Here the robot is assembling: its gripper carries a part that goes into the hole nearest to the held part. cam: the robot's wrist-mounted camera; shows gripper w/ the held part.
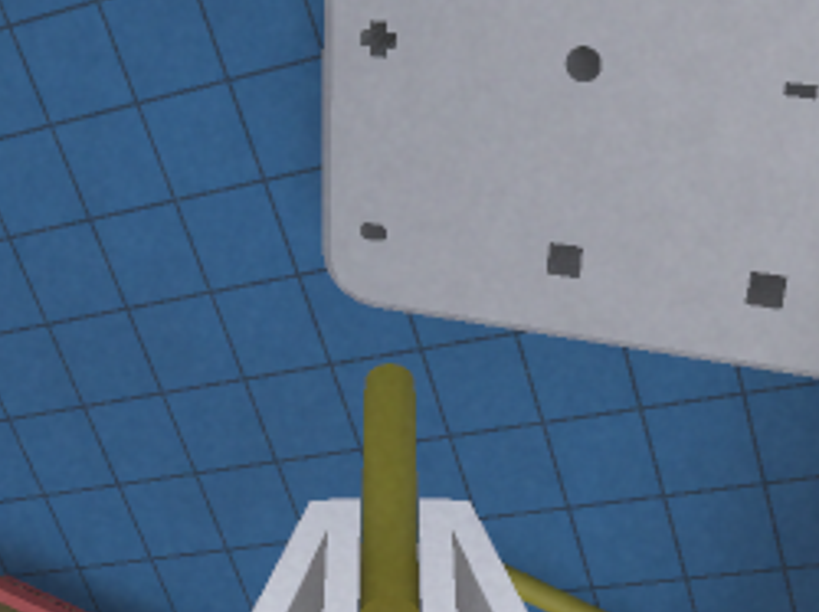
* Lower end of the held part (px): (389, 384)
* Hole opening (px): (583, 64)
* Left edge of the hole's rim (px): (565, 62)
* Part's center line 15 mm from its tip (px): (389, 492)
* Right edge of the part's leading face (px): (415, 383)
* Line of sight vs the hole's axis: 20.0°
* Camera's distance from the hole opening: 21.9 cm
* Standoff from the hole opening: 86.2 mm
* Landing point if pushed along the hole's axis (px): (579, 78)
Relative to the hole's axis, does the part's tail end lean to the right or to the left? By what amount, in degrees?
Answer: Right, 16.4°
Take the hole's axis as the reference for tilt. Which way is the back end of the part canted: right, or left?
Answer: It's canted right.
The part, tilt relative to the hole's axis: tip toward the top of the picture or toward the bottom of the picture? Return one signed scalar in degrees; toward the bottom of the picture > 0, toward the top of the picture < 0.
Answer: -6.3
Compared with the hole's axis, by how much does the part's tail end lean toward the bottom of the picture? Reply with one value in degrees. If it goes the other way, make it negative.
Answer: +6.3
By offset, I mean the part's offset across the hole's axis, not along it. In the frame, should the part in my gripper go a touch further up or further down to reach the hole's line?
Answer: up
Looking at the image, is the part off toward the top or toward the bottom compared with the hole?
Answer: It's off toward the bottom of the image.
